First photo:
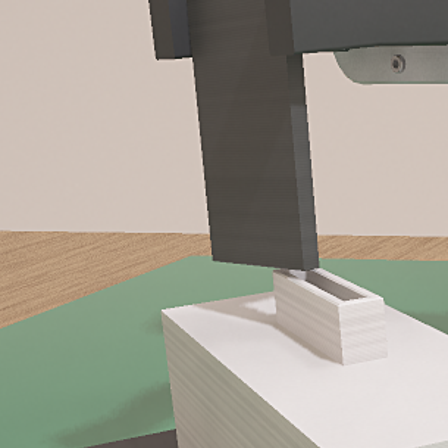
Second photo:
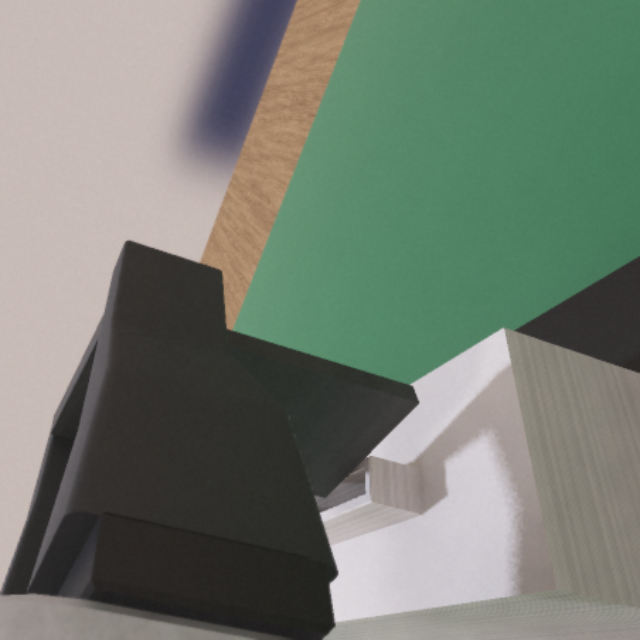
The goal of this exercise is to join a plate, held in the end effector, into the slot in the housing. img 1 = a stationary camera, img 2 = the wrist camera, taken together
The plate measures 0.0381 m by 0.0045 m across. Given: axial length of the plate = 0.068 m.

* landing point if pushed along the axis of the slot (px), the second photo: (372, 446)
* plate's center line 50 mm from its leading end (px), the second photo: (164, 391)
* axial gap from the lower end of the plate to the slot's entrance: 1.2 mm
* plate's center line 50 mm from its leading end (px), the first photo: (244, 49)
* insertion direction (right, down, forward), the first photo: [0.08, 0.96, 0.28]
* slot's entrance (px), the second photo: (322, 499)
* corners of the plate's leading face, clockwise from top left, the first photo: (212, 261), (227, 258), (319, 268), (304, 271)
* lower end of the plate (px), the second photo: (367, 445)
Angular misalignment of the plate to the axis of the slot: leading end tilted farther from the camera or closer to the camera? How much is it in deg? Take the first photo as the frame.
closer, 3.9°
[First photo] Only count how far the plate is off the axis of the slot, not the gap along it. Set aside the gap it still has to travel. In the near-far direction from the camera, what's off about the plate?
It's too far from the camera.
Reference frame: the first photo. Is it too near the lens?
No
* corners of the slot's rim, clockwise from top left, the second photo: (287, 505), (364, 468), (364, 492), (286, 526)
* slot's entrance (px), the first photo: (323, 282)
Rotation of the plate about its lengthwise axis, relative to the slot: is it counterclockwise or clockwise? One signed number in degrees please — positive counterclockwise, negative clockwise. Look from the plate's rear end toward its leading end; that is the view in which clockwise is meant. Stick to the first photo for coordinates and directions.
17.8
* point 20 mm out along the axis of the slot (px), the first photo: (316, 193)
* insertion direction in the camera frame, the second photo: [0.93, 0.31, 0.22]
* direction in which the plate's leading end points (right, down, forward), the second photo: [0.90, 0.32, 0.28]
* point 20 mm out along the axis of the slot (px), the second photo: (249, 481)
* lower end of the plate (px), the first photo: (263, 264)
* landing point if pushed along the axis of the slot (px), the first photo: (264, 269)
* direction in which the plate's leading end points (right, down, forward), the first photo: [0.07, 0.97, 0.21]
